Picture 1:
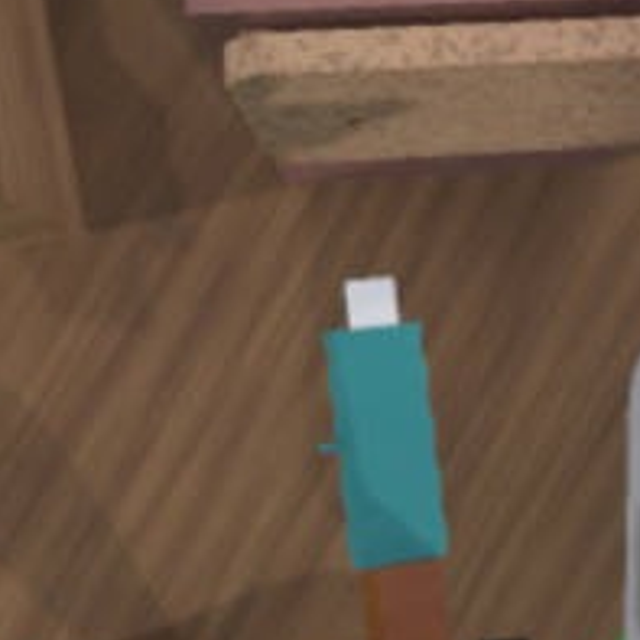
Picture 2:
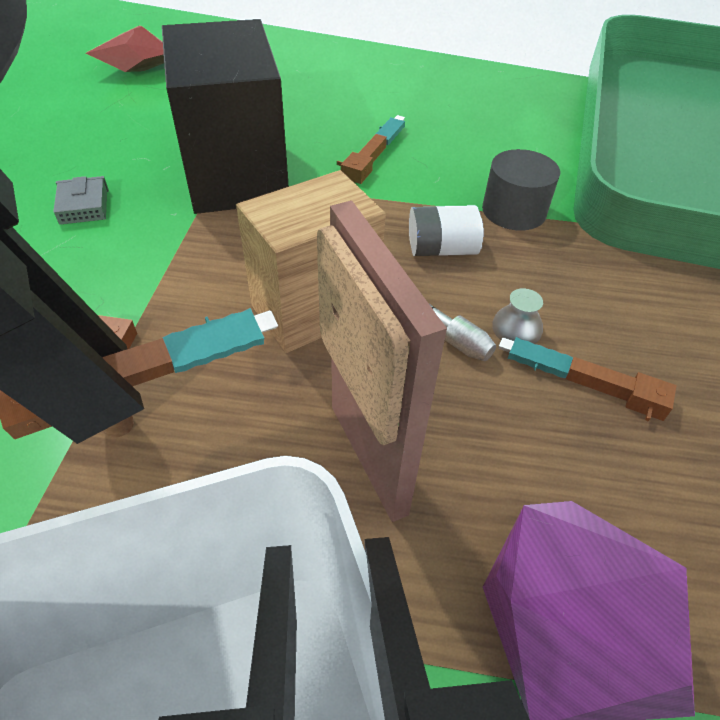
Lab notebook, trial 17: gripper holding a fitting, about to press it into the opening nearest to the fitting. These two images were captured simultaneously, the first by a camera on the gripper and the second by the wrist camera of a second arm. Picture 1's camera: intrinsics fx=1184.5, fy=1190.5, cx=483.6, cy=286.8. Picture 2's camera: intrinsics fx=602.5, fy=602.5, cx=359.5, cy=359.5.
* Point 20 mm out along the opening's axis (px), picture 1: (380, 292)
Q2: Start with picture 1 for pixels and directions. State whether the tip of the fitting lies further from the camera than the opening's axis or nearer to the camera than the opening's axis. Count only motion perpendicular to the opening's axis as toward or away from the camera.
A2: Nearer
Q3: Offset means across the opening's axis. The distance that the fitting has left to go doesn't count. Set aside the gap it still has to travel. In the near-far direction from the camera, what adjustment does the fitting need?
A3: Move it farther from the camera.
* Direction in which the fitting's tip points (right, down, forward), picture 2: [0.88, -0.33, 0.34]
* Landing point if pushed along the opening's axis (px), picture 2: (333, 302)
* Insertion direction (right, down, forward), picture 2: [0.91, -0.30, 0.29]
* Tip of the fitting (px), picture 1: (366, 281)
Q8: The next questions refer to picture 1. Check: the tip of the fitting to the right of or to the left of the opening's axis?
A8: Left
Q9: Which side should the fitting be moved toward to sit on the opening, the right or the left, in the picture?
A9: right
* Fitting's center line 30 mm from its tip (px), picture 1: (398, 549)
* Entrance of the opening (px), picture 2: (335, 313)
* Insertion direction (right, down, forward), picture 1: [-0.07, -1.00, 0.07]
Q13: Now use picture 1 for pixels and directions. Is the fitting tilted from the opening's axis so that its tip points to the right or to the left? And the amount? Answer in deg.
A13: Left, 3 degrees
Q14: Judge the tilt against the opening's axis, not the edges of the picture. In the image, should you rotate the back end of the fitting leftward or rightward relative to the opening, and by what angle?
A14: Leftward, 3°
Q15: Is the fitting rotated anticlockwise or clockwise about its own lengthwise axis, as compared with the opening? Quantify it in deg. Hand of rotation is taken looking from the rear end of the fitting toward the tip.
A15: Clockwise, 17 degrees
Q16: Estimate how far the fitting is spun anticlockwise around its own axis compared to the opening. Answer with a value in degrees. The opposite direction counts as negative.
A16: -17
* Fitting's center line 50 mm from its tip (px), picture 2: (98, 378)
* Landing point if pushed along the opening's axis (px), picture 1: (356, 116)
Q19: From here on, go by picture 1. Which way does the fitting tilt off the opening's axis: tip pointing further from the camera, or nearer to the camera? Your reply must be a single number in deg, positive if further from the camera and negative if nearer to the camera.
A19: 1
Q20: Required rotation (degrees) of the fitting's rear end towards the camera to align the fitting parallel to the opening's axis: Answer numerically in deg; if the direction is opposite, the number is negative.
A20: -1
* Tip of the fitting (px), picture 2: (274, 320)
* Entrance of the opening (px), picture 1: (370, 121)
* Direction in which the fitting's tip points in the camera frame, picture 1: [-0.13, -0.99, 0.08]
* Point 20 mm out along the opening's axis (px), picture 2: (272, 332)
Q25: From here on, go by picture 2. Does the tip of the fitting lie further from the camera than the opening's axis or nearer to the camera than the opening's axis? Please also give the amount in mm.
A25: Nearer, 1 mm
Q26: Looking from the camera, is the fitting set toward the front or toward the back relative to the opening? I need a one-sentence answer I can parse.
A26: It is set toward the front.
